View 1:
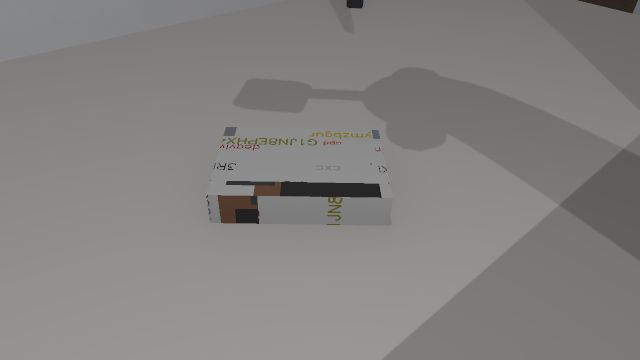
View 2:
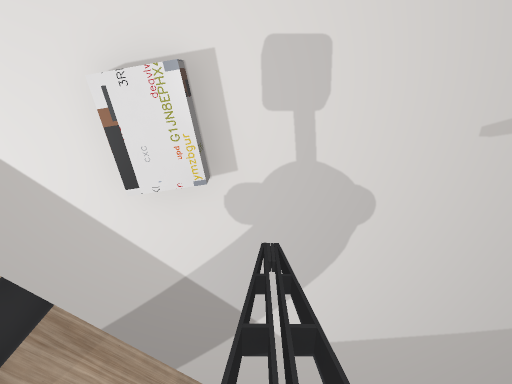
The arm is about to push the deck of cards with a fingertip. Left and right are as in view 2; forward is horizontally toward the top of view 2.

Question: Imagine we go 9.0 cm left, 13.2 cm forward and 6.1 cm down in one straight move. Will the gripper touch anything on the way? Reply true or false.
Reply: false
